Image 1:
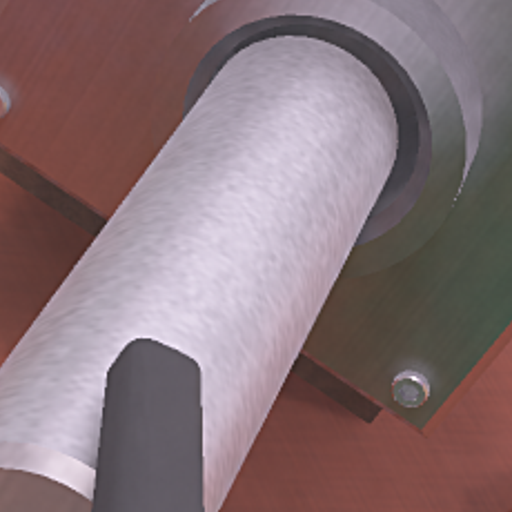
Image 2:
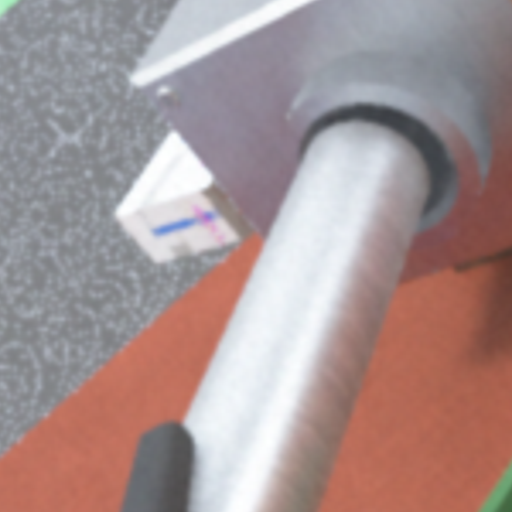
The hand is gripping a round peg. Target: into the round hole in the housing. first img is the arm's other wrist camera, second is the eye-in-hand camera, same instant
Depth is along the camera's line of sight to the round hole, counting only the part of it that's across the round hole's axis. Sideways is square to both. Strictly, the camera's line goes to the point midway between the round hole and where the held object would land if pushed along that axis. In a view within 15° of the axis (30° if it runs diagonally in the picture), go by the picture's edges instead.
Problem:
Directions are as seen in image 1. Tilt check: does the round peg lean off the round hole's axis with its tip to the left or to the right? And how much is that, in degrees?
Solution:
0°

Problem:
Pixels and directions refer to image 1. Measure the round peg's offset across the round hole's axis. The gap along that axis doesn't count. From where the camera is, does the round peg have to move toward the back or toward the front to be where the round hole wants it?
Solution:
back

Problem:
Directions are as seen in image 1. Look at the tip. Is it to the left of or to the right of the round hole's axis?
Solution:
left

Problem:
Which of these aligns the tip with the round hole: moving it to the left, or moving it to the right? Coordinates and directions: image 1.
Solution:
right

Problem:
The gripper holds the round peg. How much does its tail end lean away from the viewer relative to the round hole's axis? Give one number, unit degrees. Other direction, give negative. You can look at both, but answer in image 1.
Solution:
0

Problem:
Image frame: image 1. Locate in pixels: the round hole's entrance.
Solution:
(305, 135)

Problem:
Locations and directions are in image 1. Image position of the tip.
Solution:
(303, 123)

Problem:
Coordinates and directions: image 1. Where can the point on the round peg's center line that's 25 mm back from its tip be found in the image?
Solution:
(236, 233)

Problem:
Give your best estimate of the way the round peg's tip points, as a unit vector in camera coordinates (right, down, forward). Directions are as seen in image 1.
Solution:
[0.27, -0.46, 0.85]

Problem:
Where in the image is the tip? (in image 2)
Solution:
(369, 169)

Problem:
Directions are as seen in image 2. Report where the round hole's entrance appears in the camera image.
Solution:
(377, 172)

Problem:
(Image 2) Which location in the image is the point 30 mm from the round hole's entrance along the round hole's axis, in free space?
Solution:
(327, 301)

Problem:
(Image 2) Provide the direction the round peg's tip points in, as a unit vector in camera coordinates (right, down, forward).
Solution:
[0.26, -0.71, 0.65]

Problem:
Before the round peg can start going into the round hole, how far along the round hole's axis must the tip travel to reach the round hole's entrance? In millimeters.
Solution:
0 mm

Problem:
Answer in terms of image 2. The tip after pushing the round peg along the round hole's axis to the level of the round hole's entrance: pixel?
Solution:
(369, 169)

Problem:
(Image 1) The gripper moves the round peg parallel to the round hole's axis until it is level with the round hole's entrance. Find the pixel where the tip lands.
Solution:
(304, 123)
